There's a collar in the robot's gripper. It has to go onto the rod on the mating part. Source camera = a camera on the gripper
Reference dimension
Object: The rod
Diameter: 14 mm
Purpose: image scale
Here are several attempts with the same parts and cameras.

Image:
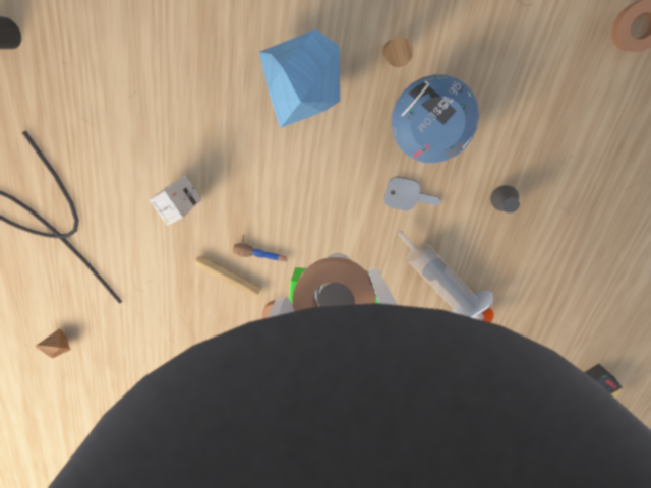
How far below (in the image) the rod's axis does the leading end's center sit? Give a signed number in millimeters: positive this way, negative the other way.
-2.3
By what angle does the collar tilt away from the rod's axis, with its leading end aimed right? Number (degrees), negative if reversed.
4
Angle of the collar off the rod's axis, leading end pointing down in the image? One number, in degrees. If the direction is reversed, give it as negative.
-5
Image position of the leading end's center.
(335, 295)
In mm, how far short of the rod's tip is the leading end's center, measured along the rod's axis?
Hard to tell from nearly end-on: about 0 to 16 mm. A look from the side would help.

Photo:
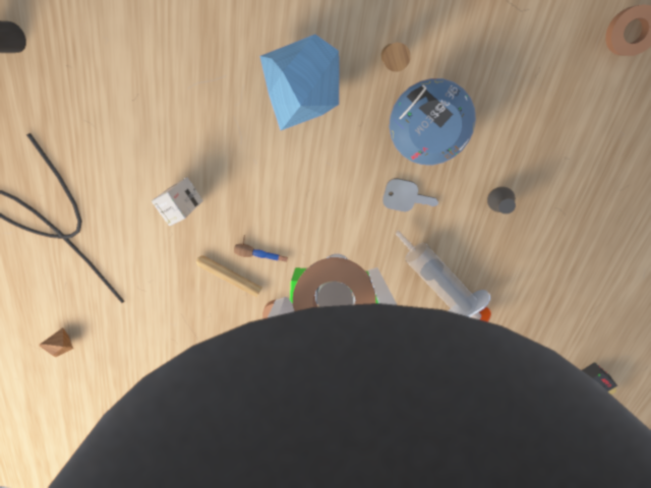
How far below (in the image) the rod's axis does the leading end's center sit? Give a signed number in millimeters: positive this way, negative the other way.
-3.0
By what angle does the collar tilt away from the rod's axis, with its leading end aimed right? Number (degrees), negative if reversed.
3
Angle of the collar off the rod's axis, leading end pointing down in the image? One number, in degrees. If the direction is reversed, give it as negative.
-1
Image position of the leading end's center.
(335, 296)
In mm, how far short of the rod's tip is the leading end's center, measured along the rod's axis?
Hard to tell from nearly end-on: about 4 to 22 mm. A look from the side would help.

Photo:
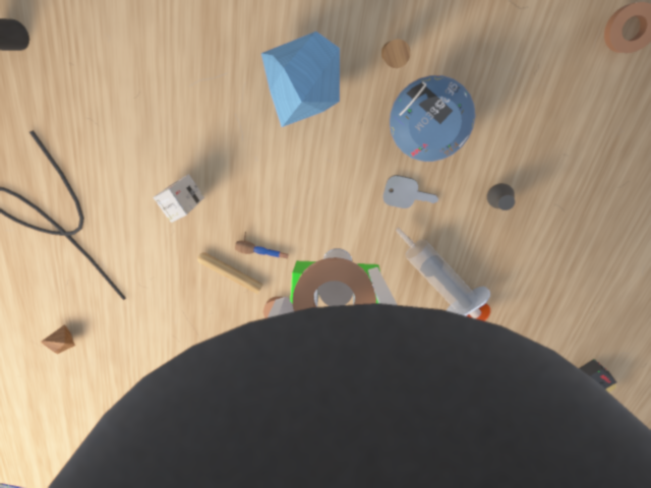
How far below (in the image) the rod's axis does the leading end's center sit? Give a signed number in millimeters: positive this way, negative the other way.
0.1
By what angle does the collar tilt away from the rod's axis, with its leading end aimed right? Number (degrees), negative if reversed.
0
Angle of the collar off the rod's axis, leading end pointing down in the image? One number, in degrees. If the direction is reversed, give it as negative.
0
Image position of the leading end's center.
(334, 296)
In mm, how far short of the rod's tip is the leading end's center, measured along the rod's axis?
Hard to tell from nearly end-on: about 7 to 24 mm. A look from the side would help.

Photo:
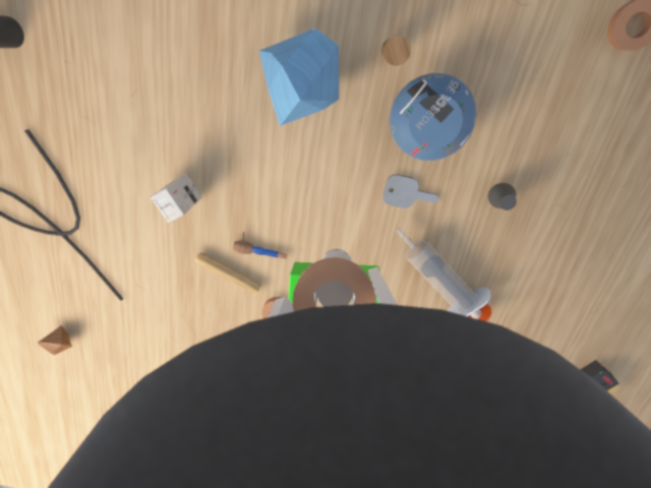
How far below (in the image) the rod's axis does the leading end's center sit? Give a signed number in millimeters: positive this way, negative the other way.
0.0
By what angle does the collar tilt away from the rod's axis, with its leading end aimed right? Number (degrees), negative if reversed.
0
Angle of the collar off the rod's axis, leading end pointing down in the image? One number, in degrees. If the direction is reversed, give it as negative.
0
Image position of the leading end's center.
(334, 296)
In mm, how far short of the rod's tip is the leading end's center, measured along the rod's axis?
Hard to tell from nearly end-on: about 3 to 20 mm. A look from the side would help.

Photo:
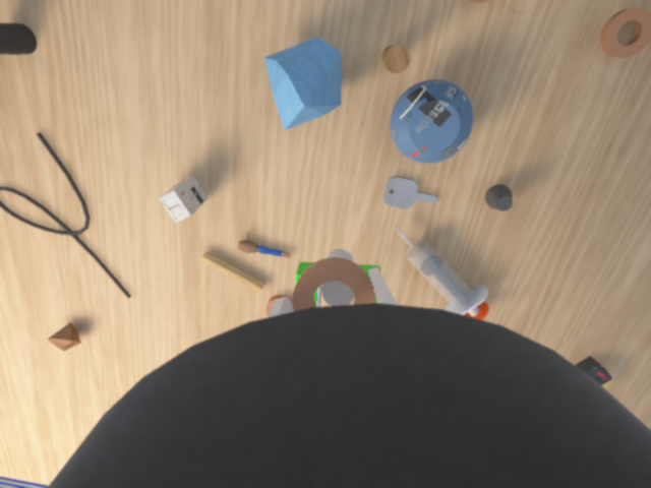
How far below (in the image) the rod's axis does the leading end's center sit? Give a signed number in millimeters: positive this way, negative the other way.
-2.1
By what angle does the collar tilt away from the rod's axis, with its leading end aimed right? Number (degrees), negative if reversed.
0
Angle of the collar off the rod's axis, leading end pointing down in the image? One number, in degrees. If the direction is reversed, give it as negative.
0
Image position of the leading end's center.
(334, 296)
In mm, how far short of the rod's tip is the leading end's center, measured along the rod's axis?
Hard to tell from nearly end-on: about 14 to 32 mm. A look from the side would help.

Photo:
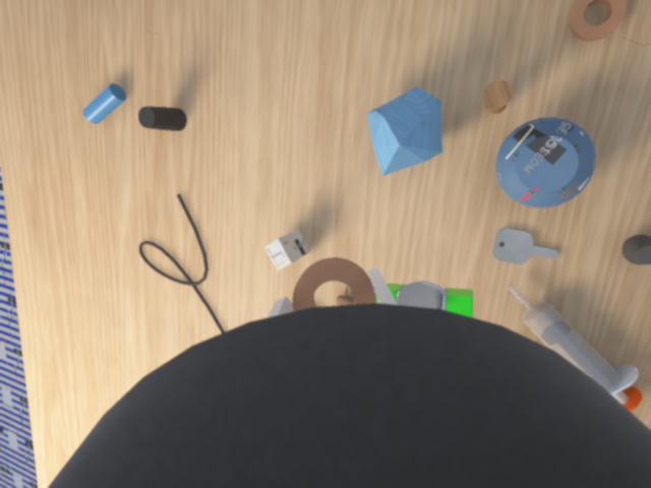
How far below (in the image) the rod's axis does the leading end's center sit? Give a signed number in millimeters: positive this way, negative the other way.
-1.7
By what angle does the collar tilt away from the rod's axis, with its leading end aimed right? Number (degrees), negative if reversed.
-16
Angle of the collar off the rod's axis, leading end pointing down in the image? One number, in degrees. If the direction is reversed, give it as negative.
-14
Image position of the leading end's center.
(334, 296)
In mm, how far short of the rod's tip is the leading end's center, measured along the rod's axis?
Hard to tell from nearly end-on: about 4 to 20 mm. A look from the side would help.

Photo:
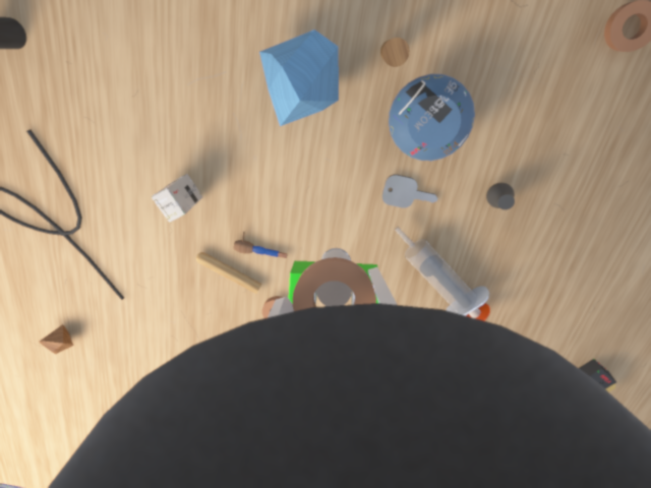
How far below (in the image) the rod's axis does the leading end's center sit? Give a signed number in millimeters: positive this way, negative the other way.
0.2
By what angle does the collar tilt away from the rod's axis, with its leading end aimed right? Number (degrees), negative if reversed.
0
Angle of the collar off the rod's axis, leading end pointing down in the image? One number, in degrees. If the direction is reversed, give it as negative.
0
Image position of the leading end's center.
(334, 296)
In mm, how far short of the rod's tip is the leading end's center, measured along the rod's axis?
Hard to tell from nearly end-on: about 5 to 23 mm. A look from the side would help.

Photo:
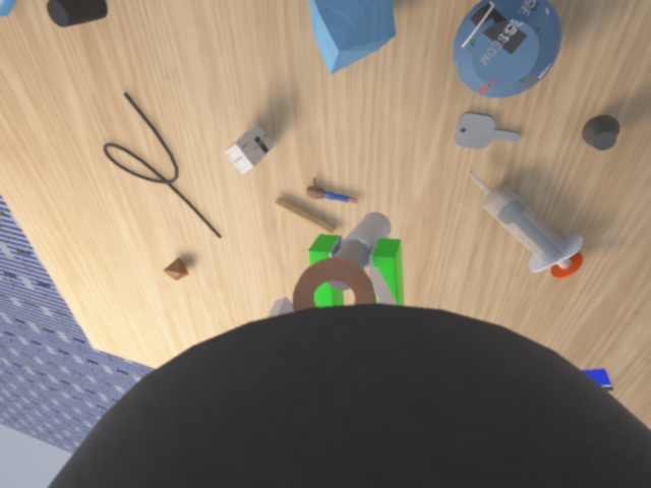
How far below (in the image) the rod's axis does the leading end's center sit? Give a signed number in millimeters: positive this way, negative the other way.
3.0
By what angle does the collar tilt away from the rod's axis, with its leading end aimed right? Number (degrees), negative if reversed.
-16
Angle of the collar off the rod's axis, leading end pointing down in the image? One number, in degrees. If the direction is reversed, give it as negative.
13
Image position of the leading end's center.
(334, 296)
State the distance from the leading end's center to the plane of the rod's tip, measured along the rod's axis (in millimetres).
13.7 mm
